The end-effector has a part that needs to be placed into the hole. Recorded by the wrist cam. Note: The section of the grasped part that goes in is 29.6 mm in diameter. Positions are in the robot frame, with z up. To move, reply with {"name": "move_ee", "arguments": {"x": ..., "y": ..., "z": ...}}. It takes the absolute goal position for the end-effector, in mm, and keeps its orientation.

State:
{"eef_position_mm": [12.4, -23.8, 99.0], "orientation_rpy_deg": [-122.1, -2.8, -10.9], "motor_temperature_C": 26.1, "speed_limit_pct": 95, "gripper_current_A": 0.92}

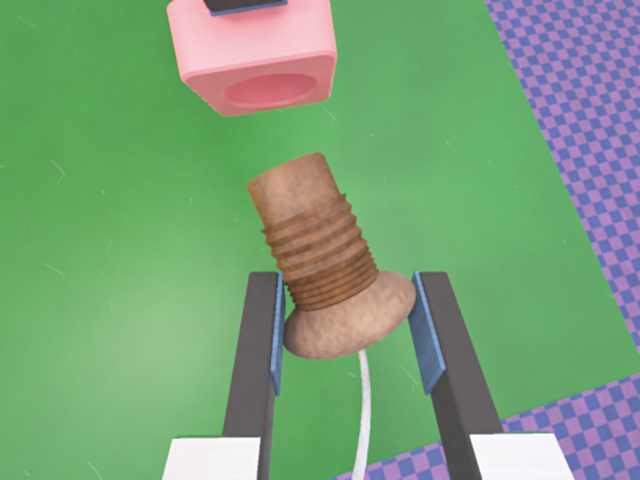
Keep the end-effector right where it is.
{"name": "move_ee", "arguments": {"x": 12.4, "y": -23.8, "z": 99.0}}
